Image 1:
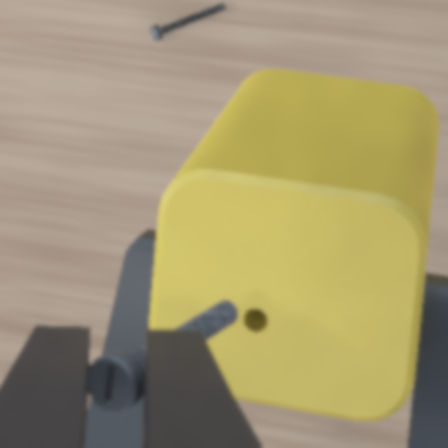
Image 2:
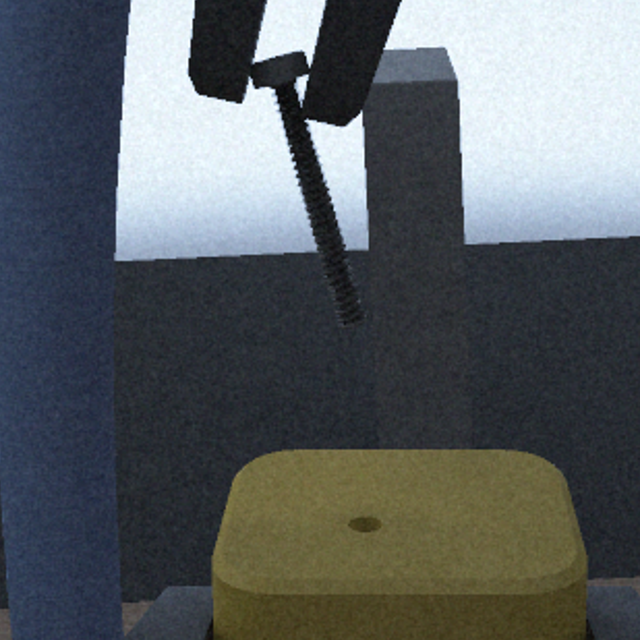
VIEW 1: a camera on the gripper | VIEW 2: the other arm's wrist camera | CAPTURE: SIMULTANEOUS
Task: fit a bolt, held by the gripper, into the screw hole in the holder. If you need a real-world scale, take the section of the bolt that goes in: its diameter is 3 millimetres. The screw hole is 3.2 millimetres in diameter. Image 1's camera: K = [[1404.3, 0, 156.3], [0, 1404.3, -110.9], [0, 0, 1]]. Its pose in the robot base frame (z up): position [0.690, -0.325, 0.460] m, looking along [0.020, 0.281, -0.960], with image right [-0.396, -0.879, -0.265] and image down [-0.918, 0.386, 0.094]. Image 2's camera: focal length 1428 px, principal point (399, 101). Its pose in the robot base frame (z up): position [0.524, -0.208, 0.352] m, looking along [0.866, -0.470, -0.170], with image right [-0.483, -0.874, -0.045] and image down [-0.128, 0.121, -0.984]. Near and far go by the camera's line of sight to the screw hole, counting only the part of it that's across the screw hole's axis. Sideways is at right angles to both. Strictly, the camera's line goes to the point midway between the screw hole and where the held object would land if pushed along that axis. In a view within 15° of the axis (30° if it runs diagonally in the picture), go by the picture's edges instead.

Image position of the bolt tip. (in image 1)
(227, 311)
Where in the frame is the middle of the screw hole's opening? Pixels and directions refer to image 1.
(255, 320)
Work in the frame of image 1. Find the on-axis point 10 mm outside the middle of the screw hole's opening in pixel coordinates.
(242, 352)
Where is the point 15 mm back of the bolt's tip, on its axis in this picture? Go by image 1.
(167, 349)
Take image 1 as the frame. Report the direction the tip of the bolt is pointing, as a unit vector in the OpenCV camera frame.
[0.47, 0.00, 0.88]
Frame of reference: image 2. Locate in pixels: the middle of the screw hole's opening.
(365, 524)
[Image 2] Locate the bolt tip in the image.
(353, 324)
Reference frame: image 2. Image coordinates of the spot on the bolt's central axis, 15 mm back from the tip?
(310, 178)
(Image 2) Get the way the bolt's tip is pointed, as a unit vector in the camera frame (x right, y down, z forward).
[0.27, 0.96, 0.10]
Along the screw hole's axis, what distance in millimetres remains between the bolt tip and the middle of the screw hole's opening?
17.2 mm
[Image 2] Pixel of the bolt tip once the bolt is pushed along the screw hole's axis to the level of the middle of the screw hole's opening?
(354, 488)
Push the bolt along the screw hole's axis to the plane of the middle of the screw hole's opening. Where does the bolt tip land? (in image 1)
(250, 260)
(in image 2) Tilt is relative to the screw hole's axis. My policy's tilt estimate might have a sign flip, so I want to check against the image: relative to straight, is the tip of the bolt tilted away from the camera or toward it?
The tip is tilted toward the camera.
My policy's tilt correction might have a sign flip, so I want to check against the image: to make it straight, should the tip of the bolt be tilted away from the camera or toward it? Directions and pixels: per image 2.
The tip should be tilted away from the camera.
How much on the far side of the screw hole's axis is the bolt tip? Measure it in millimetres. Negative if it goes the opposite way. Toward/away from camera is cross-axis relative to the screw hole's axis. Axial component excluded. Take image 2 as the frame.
7.8
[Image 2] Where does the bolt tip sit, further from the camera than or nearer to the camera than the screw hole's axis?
further
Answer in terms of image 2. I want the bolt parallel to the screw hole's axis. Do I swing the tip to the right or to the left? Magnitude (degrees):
16° left
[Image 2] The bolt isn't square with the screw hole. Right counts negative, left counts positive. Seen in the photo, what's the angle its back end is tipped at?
16°
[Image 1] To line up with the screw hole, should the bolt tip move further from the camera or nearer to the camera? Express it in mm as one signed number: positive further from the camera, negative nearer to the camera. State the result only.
7.1
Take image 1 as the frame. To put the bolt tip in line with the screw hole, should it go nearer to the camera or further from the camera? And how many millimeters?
7.1 mm further
